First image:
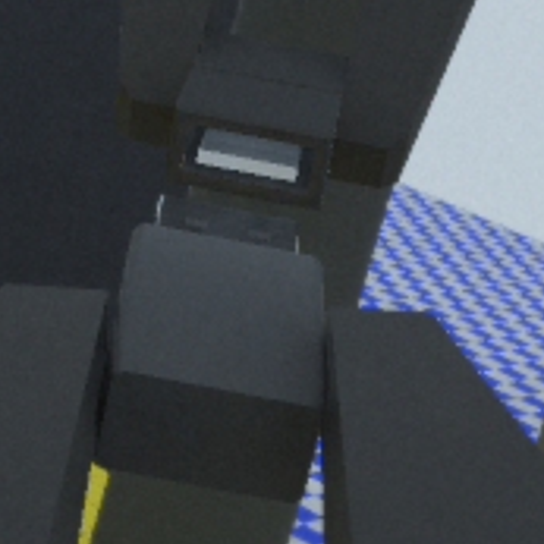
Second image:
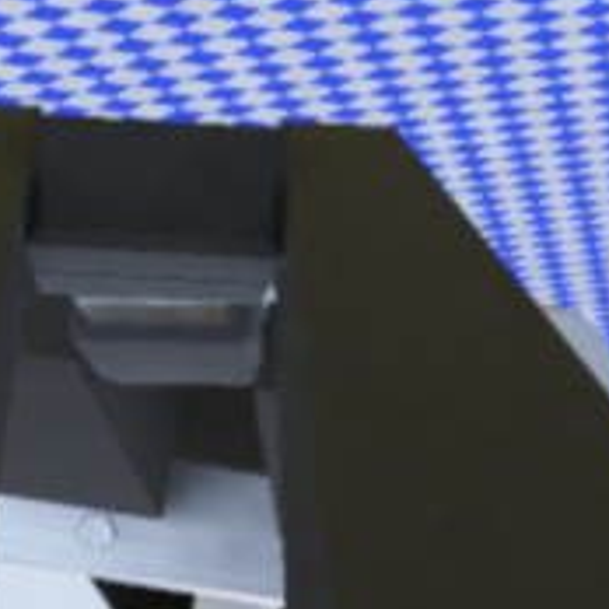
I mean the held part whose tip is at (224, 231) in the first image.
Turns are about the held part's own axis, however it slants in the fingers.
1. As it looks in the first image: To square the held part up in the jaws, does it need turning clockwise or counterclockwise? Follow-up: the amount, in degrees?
counterclockwise, 7°
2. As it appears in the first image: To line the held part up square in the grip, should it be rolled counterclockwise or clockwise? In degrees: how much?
counterclockwise, 7°
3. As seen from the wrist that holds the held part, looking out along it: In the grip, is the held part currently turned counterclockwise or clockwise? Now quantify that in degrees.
clockwise, 7°
